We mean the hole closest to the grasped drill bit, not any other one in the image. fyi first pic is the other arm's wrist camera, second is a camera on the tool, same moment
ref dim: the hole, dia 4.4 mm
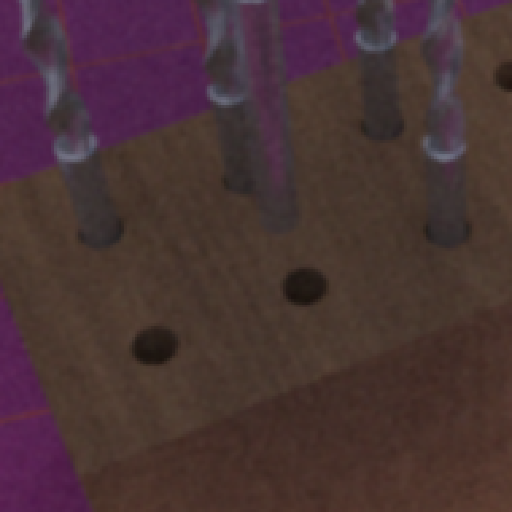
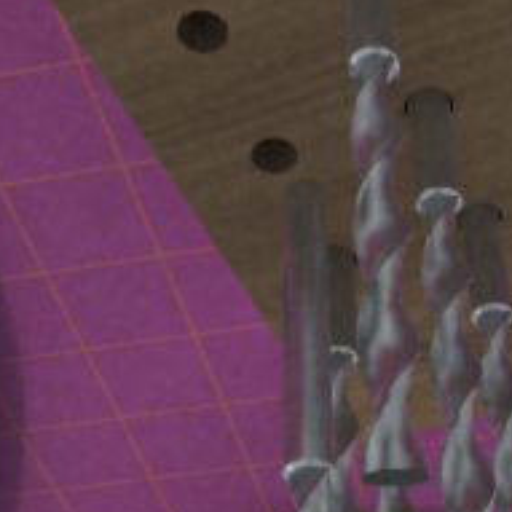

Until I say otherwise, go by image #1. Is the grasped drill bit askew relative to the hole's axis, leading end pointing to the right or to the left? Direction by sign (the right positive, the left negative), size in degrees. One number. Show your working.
Leading end at (280, 221)
20 mm back along its center line: (261, 65)
If it were straight, that would be at (255, 69)
The difference has a component of 6.8 px to the right
At about 12.28 px/mm, that's 6.8 / 12.28 = 0.6 mm
Its rear end leans asin(0.6 / 20) = 2° that way, so its leading end points to the left
=> -2

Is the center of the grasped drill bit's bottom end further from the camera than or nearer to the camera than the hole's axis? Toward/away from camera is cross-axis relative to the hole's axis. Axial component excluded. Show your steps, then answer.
Image #1: leading end at (280, 221), hole at (304, 286)
Image #2: leading end at (303, 192), hole at (274, 156)
Let g be the gap along the axis, d the offset away from image #1's camera, and s the offset to the right in image #1
s ≈ -1.3 mm
In image #1 it looks 6.2 mm out along the axis: 0.59 g + 0.8 d + 0.01 s = 6.2
In image #2 it looks 3.0 mm out along the axis: 0.65 g - 0.13 d + 0.75 s = 3.0
Solving: g = 6.7 mm, d = 2.8 mm
=> Further

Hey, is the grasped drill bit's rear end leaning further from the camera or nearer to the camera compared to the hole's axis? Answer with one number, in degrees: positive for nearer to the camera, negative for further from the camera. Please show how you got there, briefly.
If it were straight, the grasped drill bit would be seen about 39° from end-on
It's seen about 40° from end-on
Its rear end leans 40 - 39 = 1° further from the camera, so its leading end points nearer to the camera
=> -1
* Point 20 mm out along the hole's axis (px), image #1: (283, 146)
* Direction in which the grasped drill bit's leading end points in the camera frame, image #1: [-0.02, 0.59, 0.81]
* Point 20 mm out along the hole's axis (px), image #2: (268, 319)
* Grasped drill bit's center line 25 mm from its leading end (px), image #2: (308, 430)
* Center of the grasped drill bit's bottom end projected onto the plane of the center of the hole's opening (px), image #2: (303, 142)
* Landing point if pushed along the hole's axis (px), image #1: (287, 264)

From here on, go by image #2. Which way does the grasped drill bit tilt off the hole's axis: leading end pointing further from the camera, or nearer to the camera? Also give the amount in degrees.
Nearer, 1°
